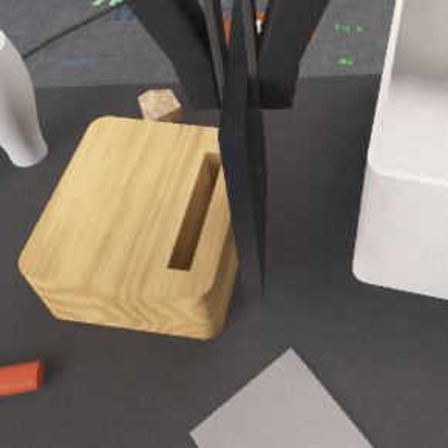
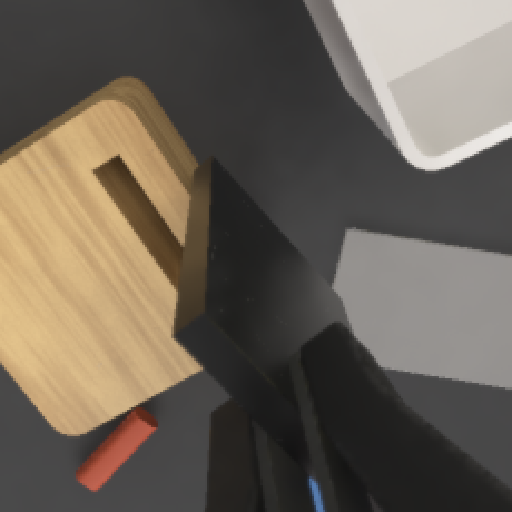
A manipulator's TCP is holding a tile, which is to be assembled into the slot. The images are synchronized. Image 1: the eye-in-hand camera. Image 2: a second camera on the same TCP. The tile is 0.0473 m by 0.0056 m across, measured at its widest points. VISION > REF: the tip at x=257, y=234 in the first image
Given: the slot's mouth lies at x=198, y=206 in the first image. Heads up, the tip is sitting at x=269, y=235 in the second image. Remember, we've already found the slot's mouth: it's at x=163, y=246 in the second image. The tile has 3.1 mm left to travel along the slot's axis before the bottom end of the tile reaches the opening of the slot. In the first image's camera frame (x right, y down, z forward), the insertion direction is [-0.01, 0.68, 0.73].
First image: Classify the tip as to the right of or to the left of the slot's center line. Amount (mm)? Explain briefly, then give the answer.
Tip at x=257, y=234, slot at x=198, y=206
Gap along the axis ≈ 3.1 mm
Pushed straight in, it lands at x=257, y=239
Its miss has a component of 52.9 px to the right
Scale that way ≈ 2.92 px/mm
Offset = 52.9 / 2.92 = 18.1 mm
So: Right, 18.1 mm

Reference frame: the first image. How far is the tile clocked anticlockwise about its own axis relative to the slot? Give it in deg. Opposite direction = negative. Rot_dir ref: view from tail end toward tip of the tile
9

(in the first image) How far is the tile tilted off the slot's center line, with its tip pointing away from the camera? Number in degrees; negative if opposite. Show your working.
Tip at x=257, y=234
50 mm back along its center line: x=246, y=138
If it were straight, that would be at x=246, y=138
The difference has a component of 0.0 px further from the camera
At about 2.8 px/mm, that's 0.0 / 2.8 = 0.0 mm
Its tail end leans asin(0.0 / 50) = 0° that way
So: 0

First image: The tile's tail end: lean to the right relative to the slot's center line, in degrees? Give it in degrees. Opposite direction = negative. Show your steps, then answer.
Tip at x=257, y=234
50 mm back along its center line: x=246, y=138
If it were straight, that would be at x=246, y=138
The difference has a component of 0.0 px to the right
At about 3.71 px/mm, that's 0.0 / 3.71 = 0.0 mm
Its tail end leans asin(0.0 / 50) = 0° that way
So: 0

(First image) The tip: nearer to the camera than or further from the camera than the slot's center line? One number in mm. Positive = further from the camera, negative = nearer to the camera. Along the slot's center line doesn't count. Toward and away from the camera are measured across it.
-18.1

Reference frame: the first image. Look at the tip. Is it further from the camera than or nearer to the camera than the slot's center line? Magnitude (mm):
Nearer, 18.1 mm
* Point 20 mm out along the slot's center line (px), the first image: x=190, y=172
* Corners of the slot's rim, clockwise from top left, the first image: x=205, y=151, x=225, y=153, x=189, y=271, x=166, y=268
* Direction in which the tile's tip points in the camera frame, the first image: [-0.01, 0.68, 0.73]
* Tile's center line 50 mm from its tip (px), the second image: x=286, y=340
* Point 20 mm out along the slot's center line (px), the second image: x=156, y=280
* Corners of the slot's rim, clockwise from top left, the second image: x=91, y=170, x=118, y=153, x=231, y=317, x=204, y=331
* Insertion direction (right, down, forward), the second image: [0.03, -0.32, 0.95]
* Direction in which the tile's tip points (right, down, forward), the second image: [0.03, -0.32, 0.95]
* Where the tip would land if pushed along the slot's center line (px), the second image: x=268, y=231
